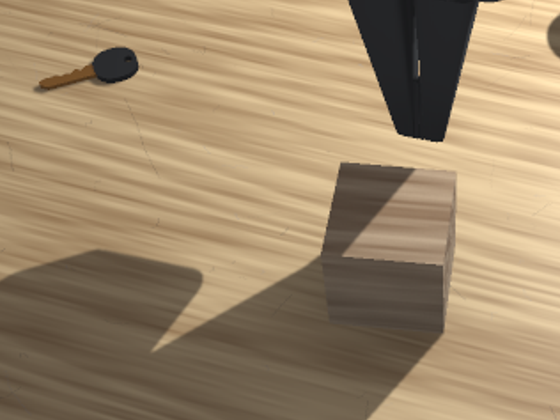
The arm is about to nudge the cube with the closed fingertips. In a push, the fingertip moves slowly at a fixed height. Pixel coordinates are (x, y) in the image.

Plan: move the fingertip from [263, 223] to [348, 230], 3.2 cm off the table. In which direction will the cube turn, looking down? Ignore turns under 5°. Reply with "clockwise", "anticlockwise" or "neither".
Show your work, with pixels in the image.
In the image, it goes mostly right.
The center of mass is at [392, 248]. Projected to the push's height, it's at [391, 233].
The push's line passes through the center of mass.
Pushing right, through the center of mass, slides it with almost no turn.
Answer: neither
